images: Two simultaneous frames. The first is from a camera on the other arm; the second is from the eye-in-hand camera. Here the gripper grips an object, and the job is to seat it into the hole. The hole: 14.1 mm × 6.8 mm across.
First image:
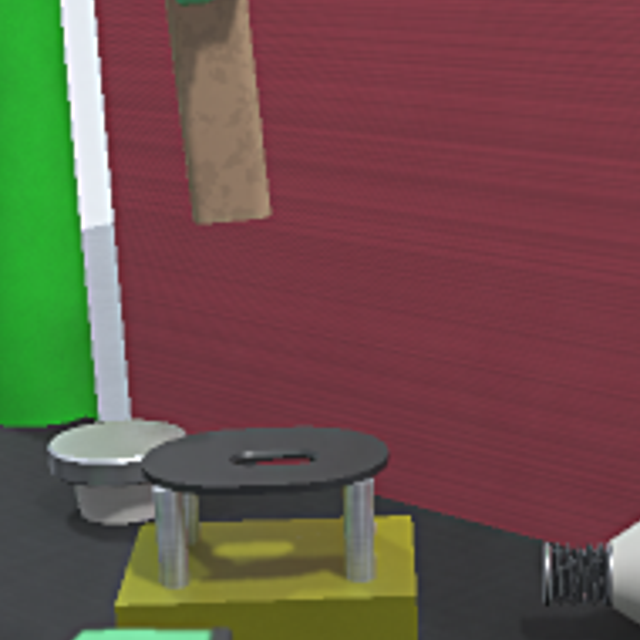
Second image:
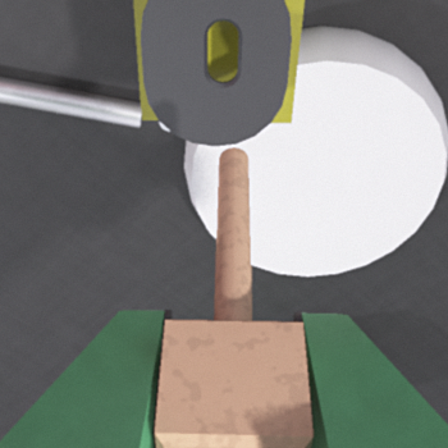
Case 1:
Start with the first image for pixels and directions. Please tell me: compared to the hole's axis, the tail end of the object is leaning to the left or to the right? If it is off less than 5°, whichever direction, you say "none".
none
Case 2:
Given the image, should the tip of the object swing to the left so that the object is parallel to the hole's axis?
yes
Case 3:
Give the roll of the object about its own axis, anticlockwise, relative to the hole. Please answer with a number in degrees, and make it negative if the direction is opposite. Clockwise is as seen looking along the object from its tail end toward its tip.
0
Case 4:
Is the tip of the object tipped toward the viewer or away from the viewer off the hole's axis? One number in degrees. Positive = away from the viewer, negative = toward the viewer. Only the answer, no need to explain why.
0
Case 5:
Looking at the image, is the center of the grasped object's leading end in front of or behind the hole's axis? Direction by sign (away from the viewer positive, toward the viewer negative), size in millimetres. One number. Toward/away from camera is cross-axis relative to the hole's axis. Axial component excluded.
-2.7
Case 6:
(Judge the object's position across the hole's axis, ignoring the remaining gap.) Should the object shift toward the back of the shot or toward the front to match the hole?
Toward the back
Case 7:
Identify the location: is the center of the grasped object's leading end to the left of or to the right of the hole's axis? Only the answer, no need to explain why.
left
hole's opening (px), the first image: (274, 457)
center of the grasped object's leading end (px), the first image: (232, 218)
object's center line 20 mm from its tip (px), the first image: (216, 90)
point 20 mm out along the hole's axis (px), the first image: (267, 342)
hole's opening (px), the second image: (222, 54)
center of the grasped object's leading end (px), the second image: (233, 177)
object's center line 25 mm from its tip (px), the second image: (232, 274)
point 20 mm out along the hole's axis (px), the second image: (220, 97)
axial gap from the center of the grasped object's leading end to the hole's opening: 41.4 mm
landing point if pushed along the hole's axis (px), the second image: (235, 73)
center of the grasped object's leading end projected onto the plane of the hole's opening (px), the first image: (248, 463)
